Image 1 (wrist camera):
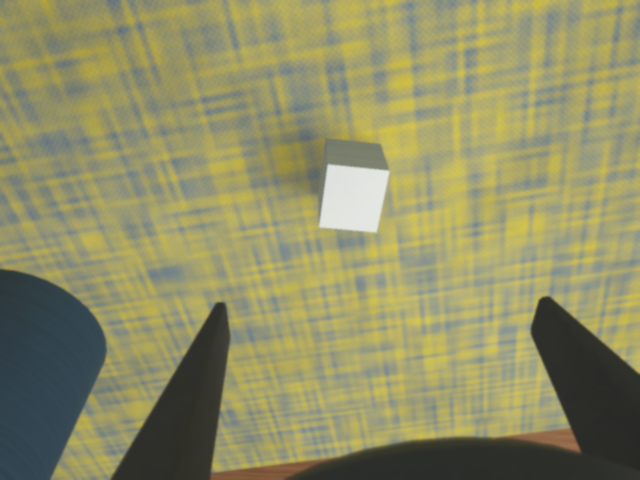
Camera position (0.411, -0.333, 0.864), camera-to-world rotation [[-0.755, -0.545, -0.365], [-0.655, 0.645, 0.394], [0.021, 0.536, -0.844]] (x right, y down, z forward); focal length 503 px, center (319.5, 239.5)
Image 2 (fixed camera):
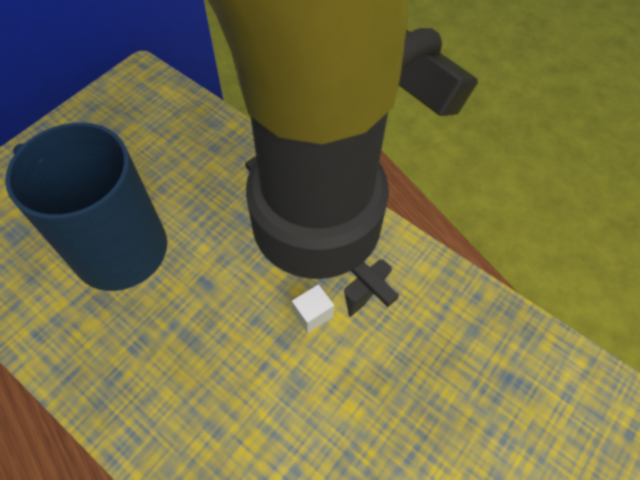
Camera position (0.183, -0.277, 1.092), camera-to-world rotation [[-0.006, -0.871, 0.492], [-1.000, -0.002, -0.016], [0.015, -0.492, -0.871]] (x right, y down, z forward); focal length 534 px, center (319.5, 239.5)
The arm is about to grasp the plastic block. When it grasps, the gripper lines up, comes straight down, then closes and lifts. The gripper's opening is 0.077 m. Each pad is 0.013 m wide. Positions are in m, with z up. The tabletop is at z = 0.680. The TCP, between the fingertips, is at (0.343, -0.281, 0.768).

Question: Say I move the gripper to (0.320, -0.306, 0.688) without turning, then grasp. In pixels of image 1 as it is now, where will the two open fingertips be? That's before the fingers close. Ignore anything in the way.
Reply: (345, 169) and (546, 166)

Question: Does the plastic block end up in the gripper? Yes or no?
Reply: No

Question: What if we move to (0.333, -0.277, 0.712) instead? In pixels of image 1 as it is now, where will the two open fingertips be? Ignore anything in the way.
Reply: (267, 232) and (484, 229)

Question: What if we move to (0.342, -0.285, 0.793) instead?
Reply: (228, 391) and (601, 383)

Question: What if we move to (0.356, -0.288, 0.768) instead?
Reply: (200, 275) and (526, 269)
